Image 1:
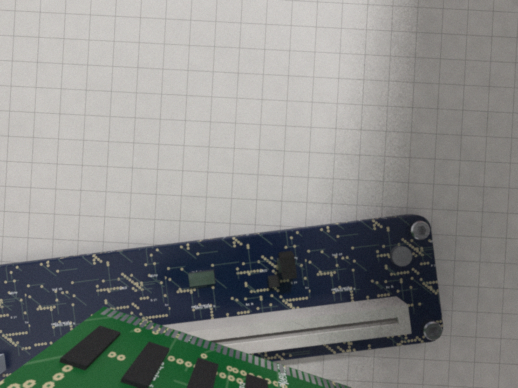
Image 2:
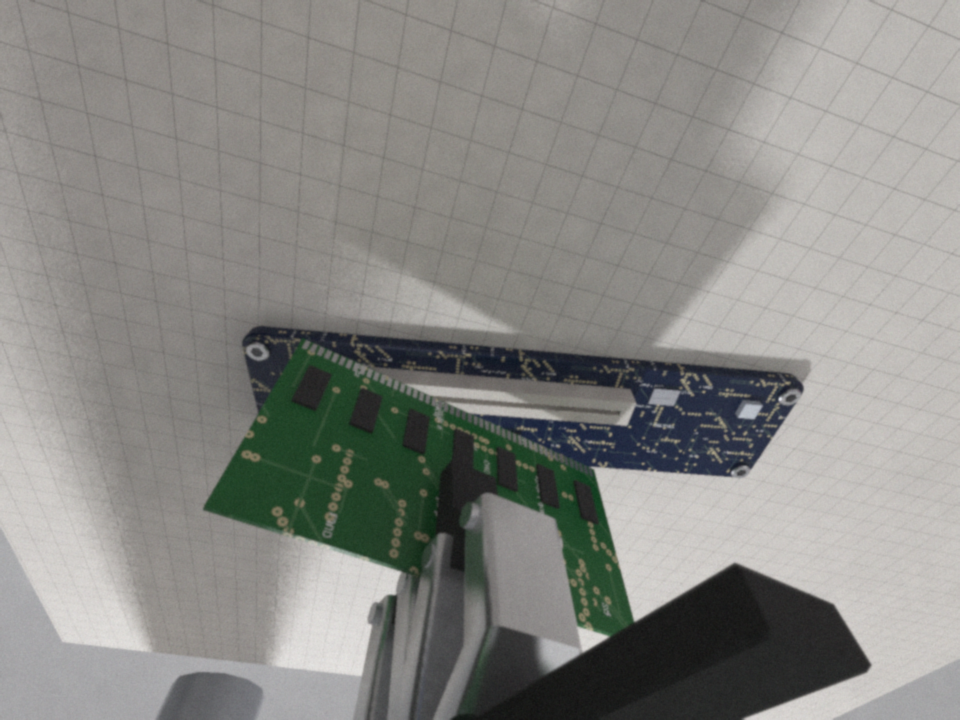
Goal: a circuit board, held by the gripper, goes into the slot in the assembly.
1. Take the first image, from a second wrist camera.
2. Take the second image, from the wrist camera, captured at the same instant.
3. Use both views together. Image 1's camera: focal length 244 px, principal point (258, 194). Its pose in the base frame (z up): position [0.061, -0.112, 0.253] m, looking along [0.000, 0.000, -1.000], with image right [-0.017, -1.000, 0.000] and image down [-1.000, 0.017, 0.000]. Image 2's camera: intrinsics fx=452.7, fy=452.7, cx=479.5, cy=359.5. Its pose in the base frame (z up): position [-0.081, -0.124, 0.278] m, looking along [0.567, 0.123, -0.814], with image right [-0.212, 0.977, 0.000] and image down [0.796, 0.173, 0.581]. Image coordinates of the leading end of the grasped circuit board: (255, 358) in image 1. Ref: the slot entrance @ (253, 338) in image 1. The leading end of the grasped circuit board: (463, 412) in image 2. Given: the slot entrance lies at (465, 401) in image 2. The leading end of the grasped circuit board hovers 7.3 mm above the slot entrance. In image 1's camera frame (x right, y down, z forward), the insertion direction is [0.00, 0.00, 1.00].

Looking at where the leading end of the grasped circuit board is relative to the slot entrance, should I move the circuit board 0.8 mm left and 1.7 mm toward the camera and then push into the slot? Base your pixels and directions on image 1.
Not yet. Twist the circuit board 25° counterclockwise, as seen from its tail end. Then make that move, and guide it straight in.
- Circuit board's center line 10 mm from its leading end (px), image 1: (254, 382)
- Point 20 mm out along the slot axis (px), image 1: (251, 384)
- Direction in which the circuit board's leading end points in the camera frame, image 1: [0.00, 0.00, 1.00]
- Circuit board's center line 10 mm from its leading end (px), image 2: (462, 436)
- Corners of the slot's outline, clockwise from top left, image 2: (311, 386), (613, 410), (611, 415), (312, 390)
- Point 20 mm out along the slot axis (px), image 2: (463, 447)
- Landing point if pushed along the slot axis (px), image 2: (463, 396)
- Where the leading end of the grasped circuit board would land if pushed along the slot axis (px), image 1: (255, 343)
